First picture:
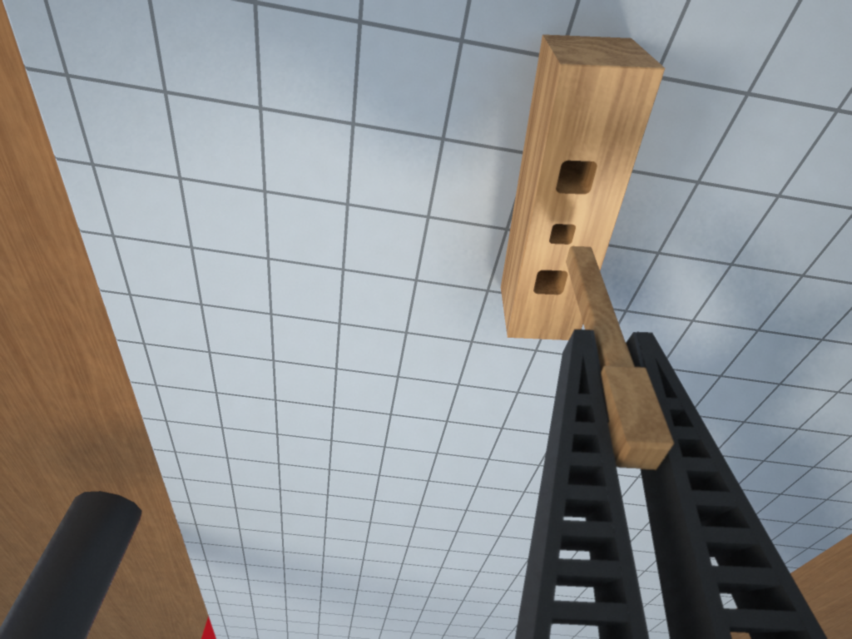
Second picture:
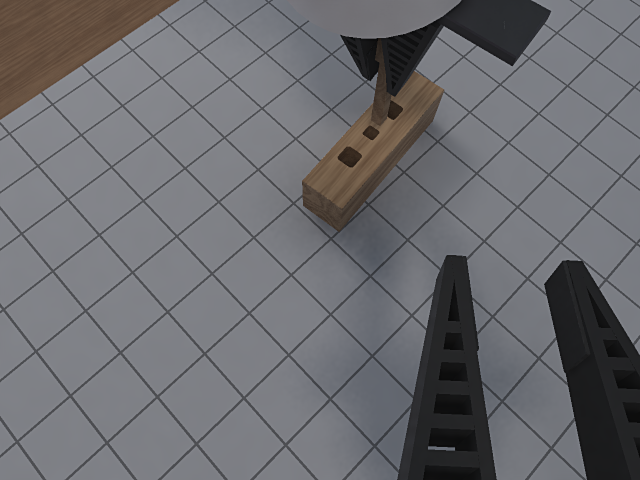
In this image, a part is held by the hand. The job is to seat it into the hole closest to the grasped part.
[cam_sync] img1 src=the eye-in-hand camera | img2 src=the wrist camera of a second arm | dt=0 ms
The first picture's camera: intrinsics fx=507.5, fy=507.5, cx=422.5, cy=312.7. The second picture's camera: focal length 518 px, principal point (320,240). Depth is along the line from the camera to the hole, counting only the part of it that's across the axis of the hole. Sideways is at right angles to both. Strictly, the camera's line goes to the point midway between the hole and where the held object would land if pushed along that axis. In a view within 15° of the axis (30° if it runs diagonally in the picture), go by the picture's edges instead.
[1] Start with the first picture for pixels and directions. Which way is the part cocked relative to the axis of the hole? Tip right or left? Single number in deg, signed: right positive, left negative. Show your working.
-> Tip at (578,254)
50 mm back along its center line: (615,369)
If it were straight, that would be at (617,365)
The difference has a component of 3.1 px left
At about 4.07 px/mm, that's 3.1 / 4.07 = 0.8 mm
Its rear end leans asin(0.8 / 50) = 1° that way, so its tip points right
Answer: 1
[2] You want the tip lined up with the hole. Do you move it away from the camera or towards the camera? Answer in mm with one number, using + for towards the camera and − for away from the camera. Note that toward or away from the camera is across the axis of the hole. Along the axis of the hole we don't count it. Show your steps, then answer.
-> The first picture: tip at (578,254), hole at (562,234)
The second picture: tip at (378,119), hole at (371,132)
Let g be the gap along the axis, d the offset away from the first picture's camera, and s the offset to the right in the first picture
s ≈ 2.9 mm
In the first picture it looks 8.2 mm out along the axis: 0.57 g + 0.82 d - 0.01 s = 8.2
In the second picture it looks 8.5 mm out along the axis: 0.55 g - 0.83 d = 8.5
Solving: g = 14.9 mm, d = -0.3 mm
Answer: -0.3
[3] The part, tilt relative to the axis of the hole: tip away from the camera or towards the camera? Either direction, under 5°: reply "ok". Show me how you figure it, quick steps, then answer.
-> Tip at (578,254)
50 mm back along its center line: (615,369)
If it were straight, that would be at (617,365)
The difference has a component of 4.1 px away from the camera
At about 2.55 px/mm, that's 4.1 / 2.55 = 1.6 mm
Its rear end leans asin(1.6 / 50) = 2° that way, so its tip points towards the camera
Answer: ok
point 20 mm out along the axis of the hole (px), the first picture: (573,267)
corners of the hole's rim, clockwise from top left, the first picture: (552,223), (576,224), (571,244), (548,243)
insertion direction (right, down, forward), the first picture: [0.03, -0.66, 0.75]
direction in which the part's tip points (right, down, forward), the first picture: [0.03, -0.68, 0.73]
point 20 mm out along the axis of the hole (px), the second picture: (374,113)
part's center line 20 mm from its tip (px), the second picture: (382,98)
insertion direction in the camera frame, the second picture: [-0.02, 0.36, 0.93]
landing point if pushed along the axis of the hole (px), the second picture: (375,133)
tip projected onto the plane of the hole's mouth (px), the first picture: (570,230)
